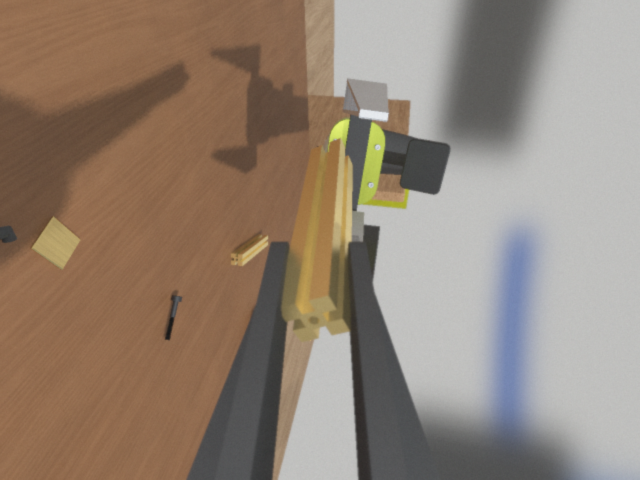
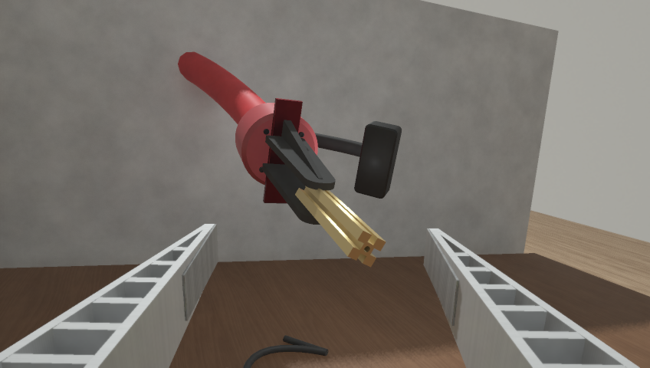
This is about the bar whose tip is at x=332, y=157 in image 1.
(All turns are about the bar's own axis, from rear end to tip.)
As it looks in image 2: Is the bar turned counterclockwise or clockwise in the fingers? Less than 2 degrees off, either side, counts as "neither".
clockwise

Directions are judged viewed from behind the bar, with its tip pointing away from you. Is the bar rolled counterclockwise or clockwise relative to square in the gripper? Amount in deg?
24 degrees counterclockwise
